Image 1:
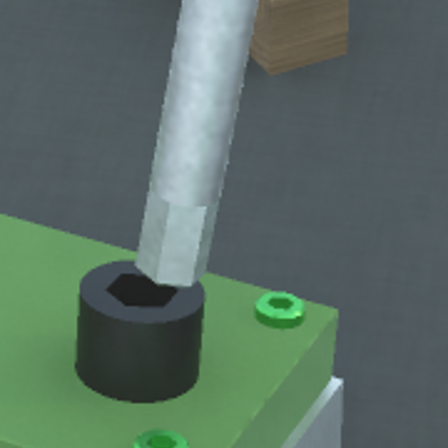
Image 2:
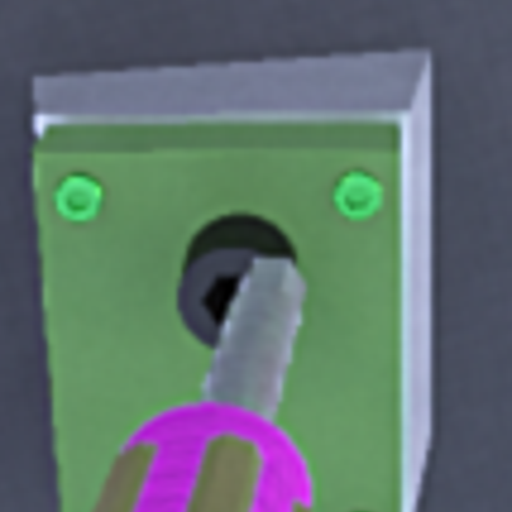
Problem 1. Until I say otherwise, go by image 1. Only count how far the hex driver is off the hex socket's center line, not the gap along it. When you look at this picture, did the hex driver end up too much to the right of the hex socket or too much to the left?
right
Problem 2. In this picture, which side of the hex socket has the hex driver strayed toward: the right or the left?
It has strayed toward the right.
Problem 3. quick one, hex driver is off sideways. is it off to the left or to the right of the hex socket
to the right
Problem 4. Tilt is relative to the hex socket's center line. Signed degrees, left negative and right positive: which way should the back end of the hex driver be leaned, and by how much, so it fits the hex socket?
-6°
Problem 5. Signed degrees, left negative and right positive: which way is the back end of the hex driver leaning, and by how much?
+6°
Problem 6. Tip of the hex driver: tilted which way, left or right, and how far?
6° to the left
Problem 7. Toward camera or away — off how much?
7 mm toward the camera.
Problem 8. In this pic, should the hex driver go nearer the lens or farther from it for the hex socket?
Farther
